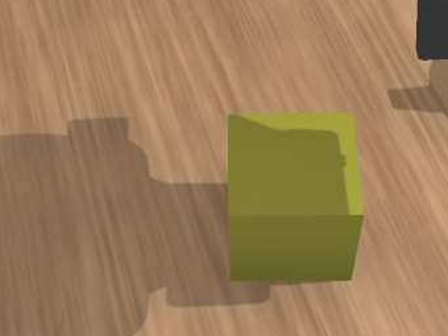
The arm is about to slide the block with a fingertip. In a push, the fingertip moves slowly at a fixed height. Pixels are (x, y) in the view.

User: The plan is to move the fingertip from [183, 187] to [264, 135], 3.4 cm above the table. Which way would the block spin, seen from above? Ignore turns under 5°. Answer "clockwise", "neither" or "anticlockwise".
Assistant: clockwise
